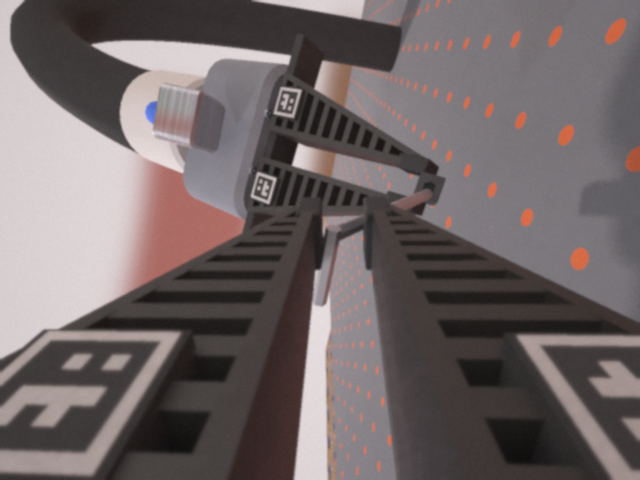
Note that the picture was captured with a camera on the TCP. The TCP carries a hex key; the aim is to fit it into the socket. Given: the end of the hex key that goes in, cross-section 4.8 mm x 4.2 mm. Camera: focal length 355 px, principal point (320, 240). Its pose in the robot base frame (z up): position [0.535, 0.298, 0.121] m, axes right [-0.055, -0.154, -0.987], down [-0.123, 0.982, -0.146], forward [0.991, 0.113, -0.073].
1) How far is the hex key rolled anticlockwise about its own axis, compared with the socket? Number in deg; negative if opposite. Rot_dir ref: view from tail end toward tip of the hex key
-1.3

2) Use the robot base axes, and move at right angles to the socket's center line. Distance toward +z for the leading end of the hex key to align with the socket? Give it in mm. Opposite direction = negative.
-0.1

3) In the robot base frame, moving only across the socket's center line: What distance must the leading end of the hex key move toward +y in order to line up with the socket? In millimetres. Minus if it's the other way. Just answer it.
-3.0

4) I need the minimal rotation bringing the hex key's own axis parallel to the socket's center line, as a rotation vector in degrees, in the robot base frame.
[5, -21, 16]

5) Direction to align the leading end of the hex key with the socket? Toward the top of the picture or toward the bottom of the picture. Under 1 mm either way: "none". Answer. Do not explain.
Up

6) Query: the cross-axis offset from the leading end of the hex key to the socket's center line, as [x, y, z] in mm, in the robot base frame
[0.0, -3.0, -0.1]

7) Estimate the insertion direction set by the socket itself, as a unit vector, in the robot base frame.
[0.94, 0.00, -0.33]

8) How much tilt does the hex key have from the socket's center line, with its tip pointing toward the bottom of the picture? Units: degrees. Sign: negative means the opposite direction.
-12.6

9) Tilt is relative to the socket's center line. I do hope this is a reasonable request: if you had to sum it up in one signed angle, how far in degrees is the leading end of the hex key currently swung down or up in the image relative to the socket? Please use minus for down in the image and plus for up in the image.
+12.6°
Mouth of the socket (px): (429, 187)
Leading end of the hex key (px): (427, 193)
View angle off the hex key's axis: 24.5 degrees
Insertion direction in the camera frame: [0.27, -0.07, 0.96]
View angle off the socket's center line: 4.3 degrees
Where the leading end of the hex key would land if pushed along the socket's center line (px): (427, 194)
